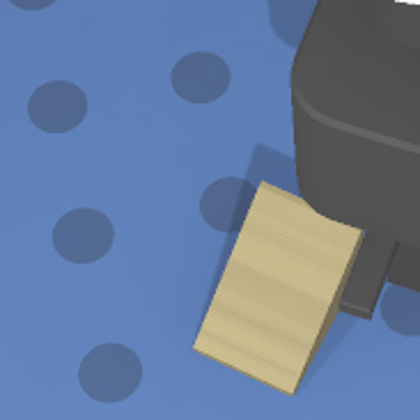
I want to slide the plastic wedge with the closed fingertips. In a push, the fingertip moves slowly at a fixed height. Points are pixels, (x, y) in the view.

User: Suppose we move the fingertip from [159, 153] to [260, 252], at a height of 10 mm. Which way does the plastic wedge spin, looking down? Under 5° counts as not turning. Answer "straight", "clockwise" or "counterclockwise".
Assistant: straight
